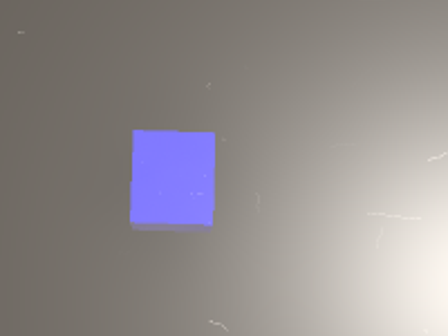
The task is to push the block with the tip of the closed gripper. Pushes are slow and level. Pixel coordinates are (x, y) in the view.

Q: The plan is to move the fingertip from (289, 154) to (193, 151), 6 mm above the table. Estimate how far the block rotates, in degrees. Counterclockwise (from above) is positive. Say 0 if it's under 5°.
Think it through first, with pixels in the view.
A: In the view, it goes mostly left.
The center of mass is at (172, 182).
The push's line passes above the center of mass.
Pushing left, above the center of mass, turns it counterclockwise.
Answer: 24
